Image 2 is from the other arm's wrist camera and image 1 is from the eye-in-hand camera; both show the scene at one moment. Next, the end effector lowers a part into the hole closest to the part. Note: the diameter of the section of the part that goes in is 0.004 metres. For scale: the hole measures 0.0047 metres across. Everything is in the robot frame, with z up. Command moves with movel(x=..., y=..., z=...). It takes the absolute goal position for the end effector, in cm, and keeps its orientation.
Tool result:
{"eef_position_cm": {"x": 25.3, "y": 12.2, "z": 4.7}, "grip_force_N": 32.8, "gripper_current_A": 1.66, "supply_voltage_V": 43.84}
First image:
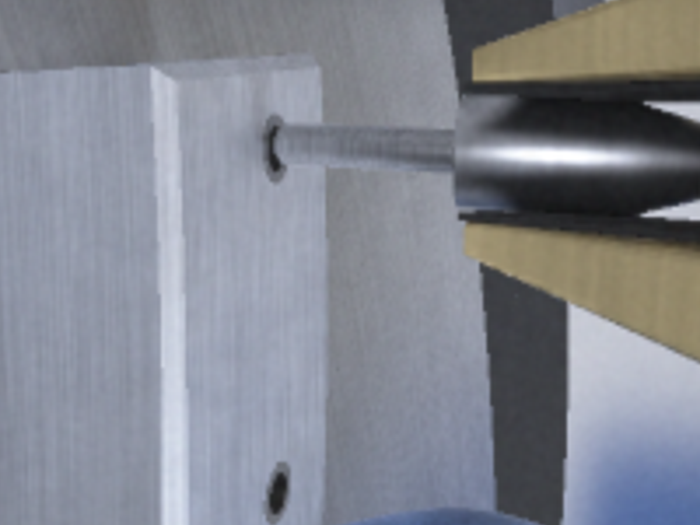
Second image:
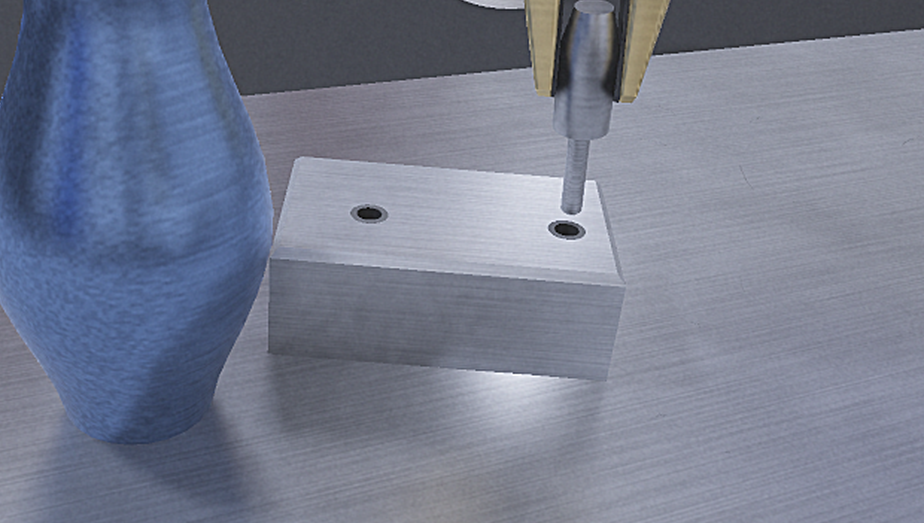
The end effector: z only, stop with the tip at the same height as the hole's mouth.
movel(x=25.3, y=12.2, z=4.5)

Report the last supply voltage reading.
43.84 V

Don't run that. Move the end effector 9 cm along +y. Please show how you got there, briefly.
Now at {"x": 25.3, "y": 12.2, "z": 4.7}
Move by {"x": 0.0, "y": 9.0, "z": 0.0}
x: 25.3 + 0.0 = 25.3
y: 12.2 + 9.0 = 21.2
z: 4.7 + 0.0 = 4.7
Answer: movel(x=25.3, y=21.2, z=4.7)
